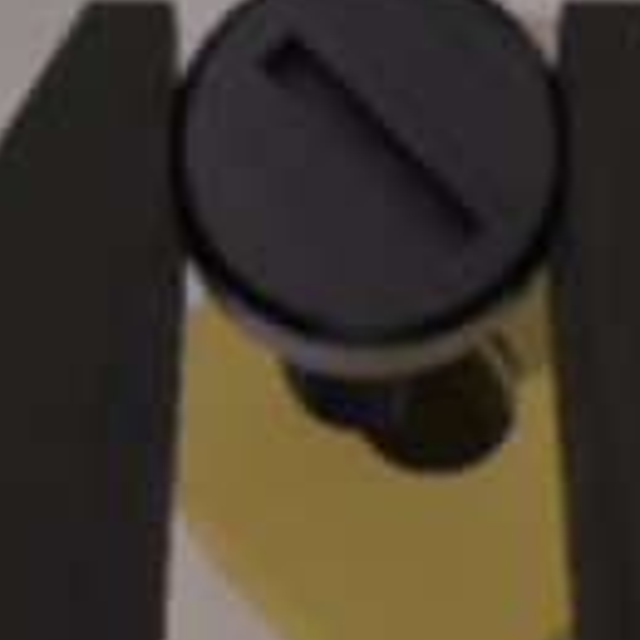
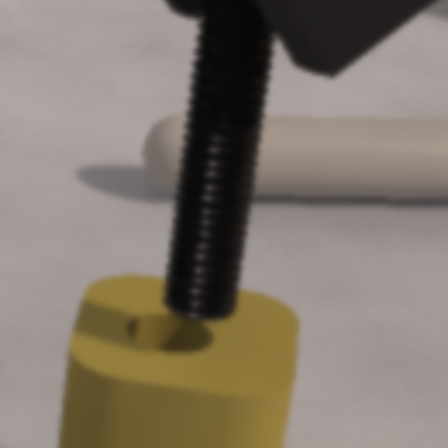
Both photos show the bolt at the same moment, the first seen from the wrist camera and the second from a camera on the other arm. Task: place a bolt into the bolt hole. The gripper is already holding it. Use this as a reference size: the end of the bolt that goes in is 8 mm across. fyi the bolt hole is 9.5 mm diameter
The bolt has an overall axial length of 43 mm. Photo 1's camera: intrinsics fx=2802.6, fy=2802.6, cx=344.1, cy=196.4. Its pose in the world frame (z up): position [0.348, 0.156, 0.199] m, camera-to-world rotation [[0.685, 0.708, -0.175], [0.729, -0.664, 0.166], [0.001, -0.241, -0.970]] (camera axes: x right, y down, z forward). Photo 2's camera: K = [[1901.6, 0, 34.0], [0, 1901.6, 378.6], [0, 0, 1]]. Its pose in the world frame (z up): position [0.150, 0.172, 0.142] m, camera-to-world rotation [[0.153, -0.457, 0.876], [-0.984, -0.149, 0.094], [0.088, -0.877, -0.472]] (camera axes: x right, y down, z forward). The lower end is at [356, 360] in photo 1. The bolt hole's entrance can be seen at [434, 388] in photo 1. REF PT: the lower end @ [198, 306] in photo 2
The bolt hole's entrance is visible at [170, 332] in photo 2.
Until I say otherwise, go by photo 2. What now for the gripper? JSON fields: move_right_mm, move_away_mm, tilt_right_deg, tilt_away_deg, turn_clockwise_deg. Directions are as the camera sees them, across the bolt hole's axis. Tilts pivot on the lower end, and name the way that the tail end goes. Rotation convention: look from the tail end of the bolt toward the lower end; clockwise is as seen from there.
{"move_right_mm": -2.6, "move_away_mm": 3.4, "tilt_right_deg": 0, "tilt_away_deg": 0, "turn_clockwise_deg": 0}
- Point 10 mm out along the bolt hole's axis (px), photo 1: [440, 353]
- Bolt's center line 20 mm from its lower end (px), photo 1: [361, 277]
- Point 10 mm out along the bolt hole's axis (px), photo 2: [181, 247]
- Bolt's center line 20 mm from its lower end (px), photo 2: [223, 125]
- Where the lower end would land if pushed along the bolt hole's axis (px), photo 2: [192, 350]
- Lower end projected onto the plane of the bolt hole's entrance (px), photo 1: [355, 377]

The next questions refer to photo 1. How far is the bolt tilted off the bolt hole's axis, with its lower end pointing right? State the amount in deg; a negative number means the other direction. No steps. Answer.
-0.4
